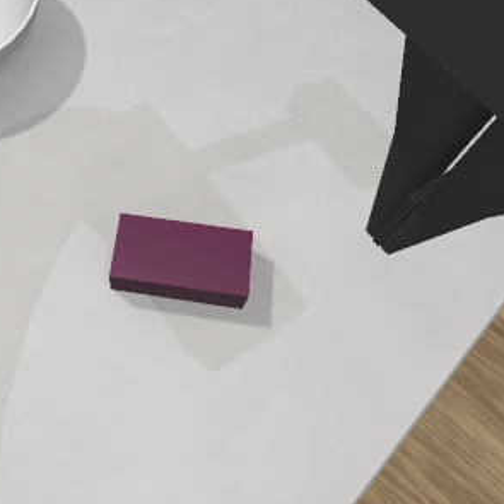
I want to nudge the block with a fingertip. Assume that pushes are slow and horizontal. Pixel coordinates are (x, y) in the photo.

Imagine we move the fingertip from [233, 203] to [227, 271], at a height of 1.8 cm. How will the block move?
It slides, and turns clockwise by about 35° (seen from above).
